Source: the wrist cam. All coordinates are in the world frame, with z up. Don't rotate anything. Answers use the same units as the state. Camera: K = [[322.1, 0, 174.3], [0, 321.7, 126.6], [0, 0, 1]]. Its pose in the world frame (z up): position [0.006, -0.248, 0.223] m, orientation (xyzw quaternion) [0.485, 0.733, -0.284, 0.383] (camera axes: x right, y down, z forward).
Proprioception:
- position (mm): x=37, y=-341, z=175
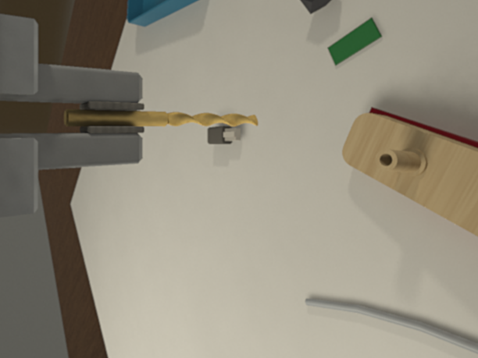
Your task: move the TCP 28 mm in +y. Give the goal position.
x=37, y=-313, z=175

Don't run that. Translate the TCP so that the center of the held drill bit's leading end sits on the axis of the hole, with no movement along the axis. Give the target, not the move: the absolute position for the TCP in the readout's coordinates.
x=46, y=-333, z=176
